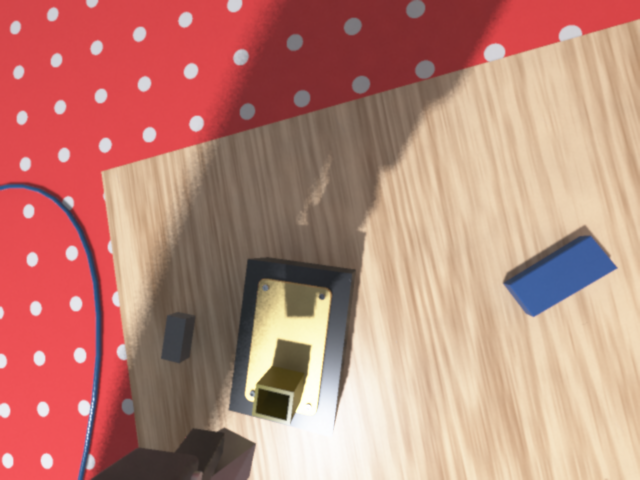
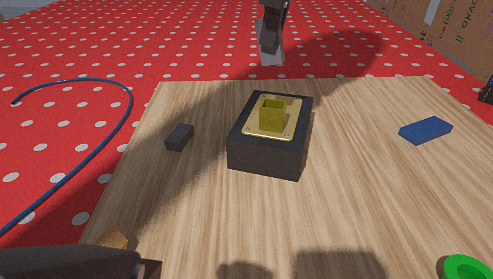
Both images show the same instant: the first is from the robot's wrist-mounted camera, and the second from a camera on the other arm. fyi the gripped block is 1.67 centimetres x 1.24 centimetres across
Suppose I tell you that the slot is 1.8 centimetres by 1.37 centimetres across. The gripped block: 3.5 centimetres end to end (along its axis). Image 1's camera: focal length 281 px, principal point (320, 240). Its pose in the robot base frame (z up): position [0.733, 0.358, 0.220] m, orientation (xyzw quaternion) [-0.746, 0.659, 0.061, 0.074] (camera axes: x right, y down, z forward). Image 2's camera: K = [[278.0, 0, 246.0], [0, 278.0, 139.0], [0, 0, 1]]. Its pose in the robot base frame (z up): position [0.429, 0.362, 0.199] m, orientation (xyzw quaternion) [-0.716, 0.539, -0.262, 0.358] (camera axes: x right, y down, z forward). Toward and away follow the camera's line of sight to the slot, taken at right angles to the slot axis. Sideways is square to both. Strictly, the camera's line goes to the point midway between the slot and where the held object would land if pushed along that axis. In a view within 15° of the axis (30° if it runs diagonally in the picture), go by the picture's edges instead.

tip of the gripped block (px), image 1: (236, 451)
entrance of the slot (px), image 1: (272, 404)
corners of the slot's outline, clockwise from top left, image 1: (258, 387), (290, 395), (286, 421), (255, 413)
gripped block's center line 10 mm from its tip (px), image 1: (219, 463)
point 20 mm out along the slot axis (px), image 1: (257, 427)
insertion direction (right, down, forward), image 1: [0.19, 0.03, 0.98]
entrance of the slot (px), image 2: (273, 104)
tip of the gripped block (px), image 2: (273, 63)
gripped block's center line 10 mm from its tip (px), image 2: (271, 51)
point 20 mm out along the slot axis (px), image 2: (274, 83)
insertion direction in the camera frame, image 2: [0.01, 0.79, 0.61]
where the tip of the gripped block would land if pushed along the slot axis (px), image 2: (271, 103)
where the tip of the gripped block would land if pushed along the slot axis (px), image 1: (269, 402)

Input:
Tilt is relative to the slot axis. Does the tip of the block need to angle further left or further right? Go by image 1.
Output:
Further left

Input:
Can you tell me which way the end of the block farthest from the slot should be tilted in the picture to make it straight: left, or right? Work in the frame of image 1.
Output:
Right

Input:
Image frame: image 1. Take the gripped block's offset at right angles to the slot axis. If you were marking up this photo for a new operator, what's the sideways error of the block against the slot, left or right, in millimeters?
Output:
Left, 2 mm

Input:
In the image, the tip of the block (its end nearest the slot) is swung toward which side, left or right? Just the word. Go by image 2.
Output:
right

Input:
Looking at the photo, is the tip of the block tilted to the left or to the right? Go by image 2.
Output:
To the right.
